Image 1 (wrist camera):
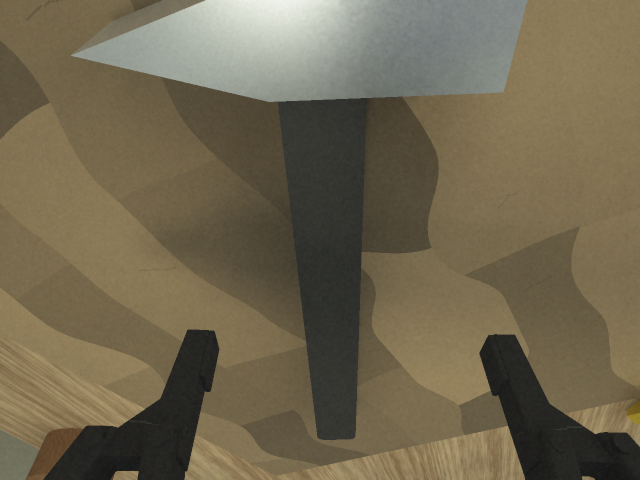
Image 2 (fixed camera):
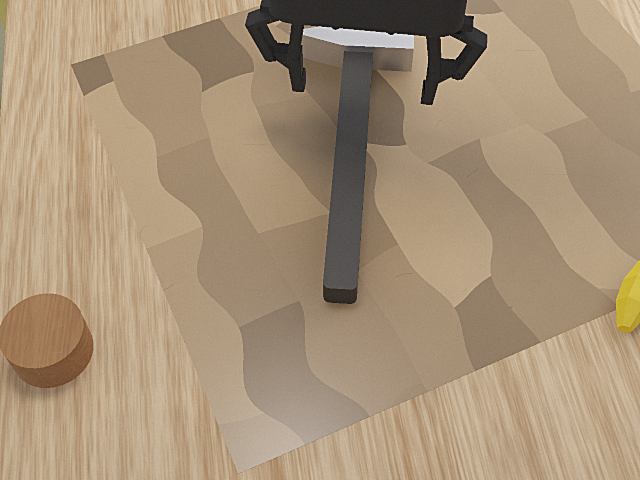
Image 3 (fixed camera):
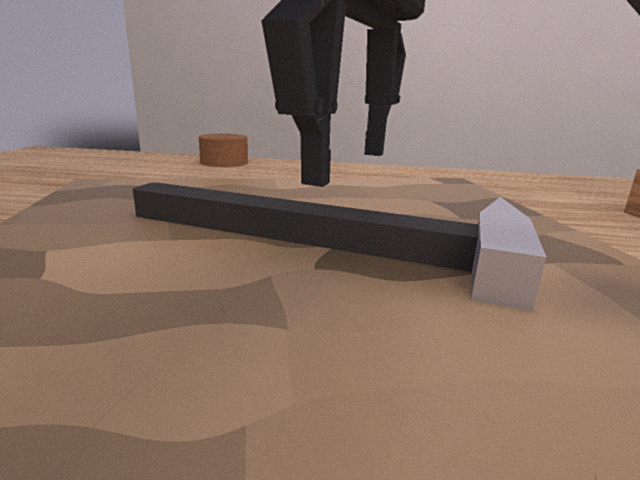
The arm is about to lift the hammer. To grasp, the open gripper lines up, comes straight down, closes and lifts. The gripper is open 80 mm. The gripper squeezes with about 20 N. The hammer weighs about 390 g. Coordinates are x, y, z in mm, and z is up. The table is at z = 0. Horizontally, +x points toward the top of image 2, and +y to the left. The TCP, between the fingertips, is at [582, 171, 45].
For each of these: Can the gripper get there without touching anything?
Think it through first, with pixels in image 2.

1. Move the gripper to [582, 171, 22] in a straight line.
Path of the gripper's tip: [362, 93] to [361, 115]
Height above the table: 45 mm to 22 mm
Nothing is in the way.
Answer: Yes.
